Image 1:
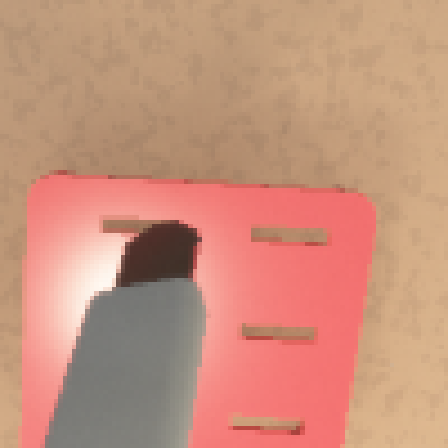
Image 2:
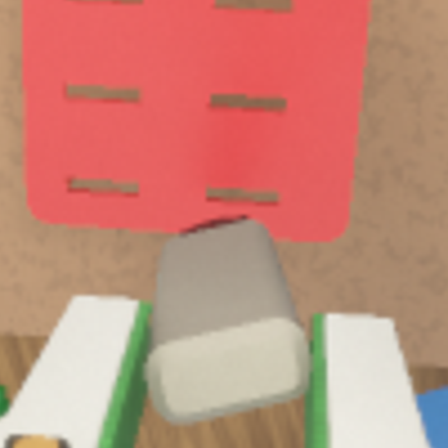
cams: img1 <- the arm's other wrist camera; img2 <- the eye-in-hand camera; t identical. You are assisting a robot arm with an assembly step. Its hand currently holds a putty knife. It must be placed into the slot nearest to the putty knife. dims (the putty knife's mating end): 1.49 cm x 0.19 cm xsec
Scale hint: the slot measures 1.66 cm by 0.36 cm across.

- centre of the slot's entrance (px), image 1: (140, 226)
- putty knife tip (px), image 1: (166, 224)
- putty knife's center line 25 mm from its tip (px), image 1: (153, 280)
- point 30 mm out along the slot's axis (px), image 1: (136, 264)
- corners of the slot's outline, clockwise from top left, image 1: (101, 216), (179, 220), (178, 237), (100, 232)
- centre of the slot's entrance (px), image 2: (242, 196)
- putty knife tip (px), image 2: (214, 221)
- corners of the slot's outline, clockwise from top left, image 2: (205, 186), (279, 191), (278, 206), (205, 201)
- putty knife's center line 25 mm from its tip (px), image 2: (216, 244)
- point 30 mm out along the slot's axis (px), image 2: (234, 249)
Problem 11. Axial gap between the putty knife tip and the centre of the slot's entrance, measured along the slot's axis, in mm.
Hard to tell at this size: roughly 1 to 27 mm. A closer look would settle it.
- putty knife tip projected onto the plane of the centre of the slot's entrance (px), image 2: (217, 207)
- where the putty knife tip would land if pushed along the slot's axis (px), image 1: (166, 214)
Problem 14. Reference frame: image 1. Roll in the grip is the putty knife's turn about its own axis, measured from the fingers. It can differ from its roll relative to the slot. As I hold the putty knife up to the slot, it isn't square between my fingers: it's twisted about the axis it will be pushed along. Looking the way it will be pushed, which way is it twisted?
Counterclockwise
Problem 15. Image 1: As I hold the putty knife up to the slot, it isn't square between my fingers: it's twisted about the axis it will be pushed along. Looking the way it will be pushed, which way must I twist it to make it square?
Clockwise
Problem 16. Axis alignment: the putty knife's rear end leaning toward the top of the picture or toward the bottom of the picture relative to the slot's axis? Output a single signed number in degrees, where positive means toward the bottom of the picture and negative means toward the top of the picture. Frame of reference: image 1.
12
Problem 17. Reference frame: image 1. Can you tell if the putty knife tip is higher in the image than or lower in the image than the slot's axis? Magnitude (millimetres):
3 mm higher
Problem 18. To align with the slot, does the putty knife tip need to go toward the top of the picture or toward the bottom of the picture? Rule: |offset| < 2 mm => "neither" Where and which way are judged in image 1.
down
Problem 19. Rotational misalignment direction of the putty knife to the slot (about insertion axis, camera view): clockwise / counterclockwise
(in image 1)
counterclockwise
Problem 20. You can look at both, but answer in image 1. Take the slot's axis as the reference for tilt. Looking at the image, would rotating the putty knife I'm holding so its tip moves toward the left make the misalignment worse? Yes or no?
No
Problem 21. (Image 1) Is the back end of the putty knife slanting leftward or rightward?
It slants leftward.
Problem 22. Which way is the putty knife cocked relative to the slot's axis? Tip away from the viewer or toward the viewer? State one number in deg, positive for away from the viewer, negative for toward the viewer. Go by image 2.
12
